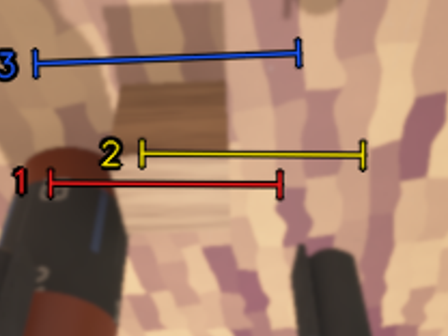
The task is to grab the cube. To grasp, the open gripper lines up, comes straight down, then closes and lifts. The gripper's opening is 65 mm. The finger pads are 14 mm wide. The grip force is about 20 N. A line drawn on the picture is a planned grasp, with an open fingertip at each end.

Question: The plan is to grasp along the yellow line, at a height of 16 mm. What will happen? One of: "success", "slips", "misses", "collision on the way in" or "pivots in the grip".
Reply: collision on the way in
